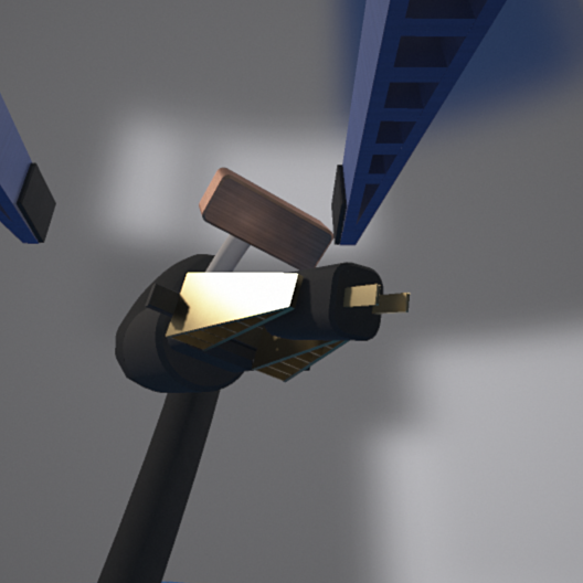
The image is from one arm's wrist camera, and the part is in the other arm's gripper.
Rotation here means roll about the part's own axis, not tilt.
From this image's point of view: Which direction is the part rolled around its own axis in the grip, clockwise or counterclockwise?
counterclockwise
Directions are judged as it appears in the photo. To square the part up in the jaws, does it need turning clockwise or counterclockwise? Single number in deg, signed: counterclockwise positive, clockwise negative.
-12
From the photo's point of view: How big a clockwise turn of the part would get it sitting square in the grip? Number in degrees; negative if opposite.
12
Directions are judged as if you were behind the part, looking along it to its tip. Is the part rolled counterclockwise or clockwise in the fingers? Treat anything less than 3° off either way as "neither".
clockwise
